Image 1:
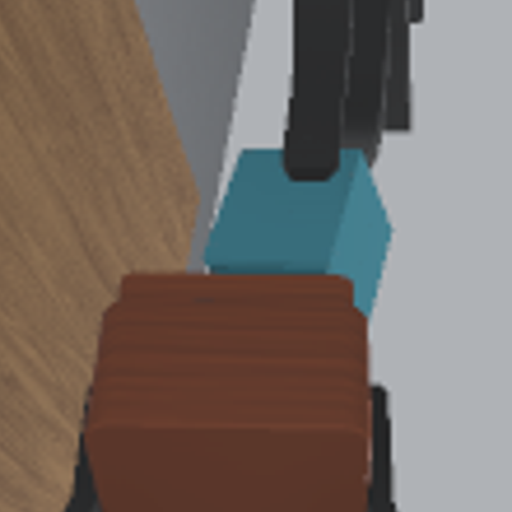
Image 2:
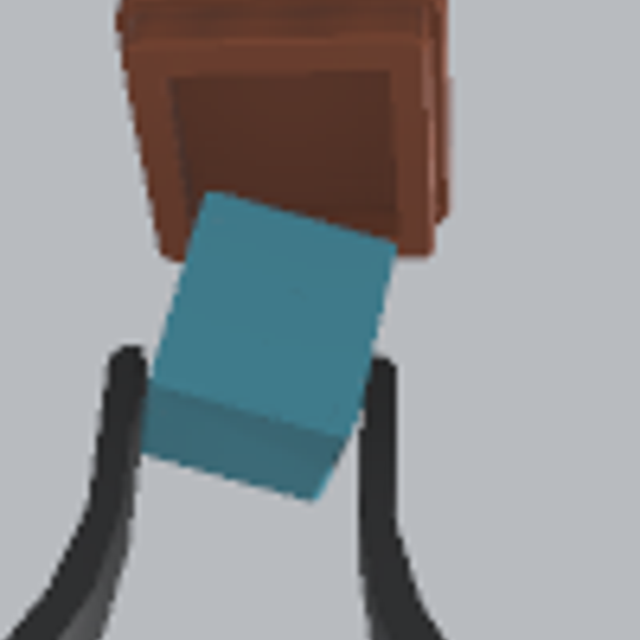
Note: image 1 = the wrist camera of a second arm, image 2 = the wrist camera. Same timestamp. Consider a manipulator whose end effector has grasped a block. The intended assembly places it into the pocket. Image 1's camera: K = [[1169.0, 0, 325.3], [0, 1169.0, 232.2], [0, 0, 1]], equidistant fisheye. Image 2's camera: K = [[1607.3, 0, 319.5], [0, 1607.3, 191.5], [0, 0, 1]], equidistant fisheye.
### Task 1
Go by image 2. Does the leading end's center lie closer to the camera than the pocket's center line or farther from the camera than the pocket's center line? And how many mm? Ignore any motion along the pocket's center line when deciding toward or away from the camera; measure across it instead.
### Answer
farther, 5.4 mm
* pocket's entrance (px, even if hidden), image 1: x=239, y=347
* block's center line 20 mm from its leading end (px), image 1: x=319, y=187
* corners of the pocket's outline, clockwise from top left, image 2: x=161, y=76, x=390, y=70, x=399, y=237, x=190, y=240
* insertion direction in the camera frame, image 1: [0.01, 0.70, -0.71]

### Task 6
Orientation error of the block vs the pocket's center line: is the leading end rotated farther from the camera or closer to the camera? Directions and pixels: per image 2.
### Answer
closer

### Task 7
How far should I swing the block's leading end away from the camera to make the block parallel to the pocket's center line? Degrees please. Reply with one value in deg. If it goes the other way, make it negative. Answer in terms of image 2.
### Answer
16
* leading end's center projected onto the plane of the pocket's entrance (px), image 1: x=282, y=349
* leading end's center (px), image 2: x=288, y=258

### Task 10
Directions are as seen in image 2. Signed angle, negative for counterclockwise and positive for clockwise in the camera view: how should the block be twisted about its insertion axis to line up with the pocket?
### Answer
-16°

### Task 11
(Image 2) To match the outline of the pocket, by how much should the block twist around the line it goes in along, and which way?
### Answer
Anticlockwise, 16°.
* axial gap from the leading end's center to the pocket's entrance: 8.0 mm
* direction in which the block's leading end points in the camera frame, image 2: [0.22, -0.82, 0.53]

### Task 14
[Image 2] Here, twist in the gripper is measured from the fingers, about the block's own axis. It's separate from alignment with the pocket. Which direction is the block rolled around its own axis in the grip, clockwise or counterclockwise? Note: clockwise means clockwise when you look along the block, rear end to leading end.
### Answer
clockwise
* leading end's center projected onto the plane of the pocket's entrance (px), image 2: x=294, y=202
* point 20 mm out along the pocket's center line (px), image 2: x=268, y=310

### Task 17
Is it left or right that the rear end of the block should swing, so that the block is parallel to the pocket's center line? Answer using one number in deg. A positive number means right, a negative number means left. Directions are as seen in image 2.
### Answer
8

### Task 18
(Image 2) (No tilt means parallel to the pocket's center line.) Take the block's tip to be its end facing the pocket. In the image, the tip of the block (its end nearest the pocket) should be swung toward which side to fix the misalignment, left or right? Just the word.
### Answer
left
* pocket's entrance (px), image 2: x=285, y=159
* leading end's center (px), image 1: x=283, y=303
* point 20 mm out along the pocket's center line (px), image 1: x=246, y=237

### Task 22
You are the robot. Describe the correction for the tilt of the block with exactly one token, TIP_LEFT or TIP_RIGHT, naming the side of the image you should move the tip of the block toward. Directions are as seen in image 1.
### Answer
TIP_RIGHT
